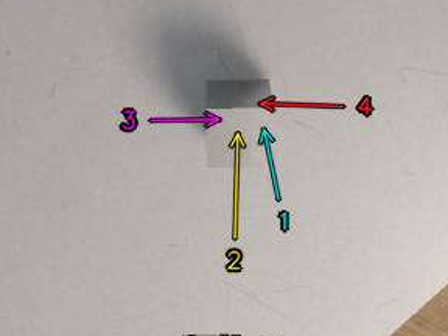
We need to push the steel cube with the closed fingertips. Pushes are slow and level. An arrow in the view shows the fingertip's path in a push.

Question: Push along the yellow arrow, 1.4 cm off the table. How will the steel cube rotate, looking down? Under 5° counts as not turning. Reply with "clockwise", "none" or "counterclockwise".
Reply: none
